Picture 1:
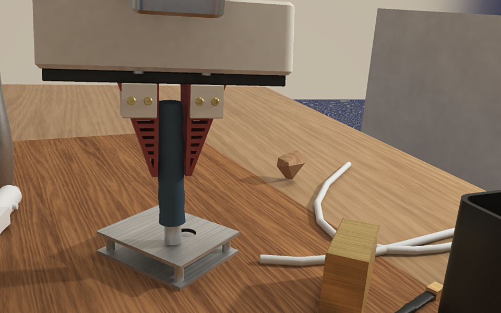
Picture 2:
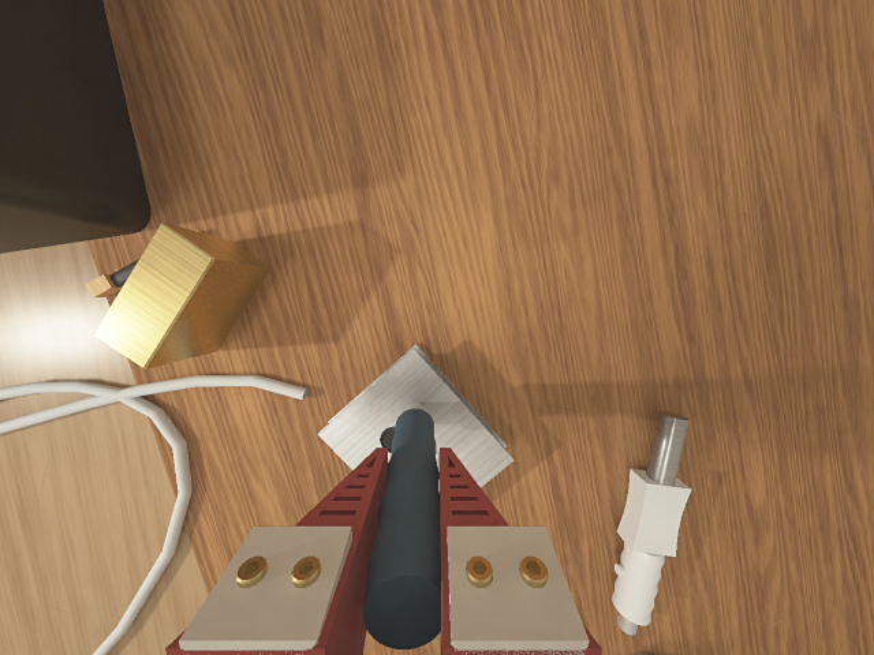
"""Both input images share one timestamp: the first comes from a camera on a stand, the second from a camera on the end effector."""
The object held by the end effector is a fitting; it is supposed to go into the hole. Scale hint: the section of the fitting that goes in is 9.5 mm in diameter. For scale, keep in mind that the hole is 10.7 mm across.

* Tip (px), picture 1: (172, 241)
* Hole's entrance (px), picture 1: (186, 232)
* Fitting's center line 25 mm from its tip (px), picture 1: (171, 200)
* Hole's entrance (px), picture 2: (393, 440)
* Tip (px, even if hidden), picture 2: (415, 413)
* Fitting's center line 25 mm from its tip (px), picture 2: (414, 444)
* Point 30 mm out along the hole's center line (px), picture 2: (380, 483)
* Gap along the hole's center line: 0.6 mm
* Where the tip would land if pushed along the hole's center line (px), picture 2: (415, 413)
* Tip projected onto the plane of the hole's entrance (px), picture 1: (172, 242)

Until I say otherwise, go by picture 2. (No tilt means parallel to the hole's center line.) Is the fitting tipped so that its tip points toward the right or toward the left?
Its tip points toward the left.

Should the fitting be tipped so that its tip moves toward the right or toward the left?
Its tip should move toward the right.

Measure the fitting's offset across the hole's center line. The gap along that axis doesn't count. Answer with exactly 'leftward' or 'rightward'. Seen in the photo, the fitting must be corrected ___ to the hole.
leftward

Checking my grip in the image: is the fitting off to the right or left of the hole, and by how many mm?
Right, 6.2 mm

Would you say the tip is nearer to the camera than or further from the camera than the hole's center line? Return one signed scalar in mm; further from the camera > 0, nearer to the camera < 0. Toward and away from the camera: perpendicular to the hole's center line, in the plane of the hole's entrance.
-13.4

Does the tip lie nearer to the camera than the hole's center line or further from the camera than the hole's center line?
Nearer

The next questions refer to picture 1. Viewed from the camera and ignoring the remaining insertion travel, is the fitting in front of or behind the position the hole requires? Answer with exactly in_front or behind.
in_front
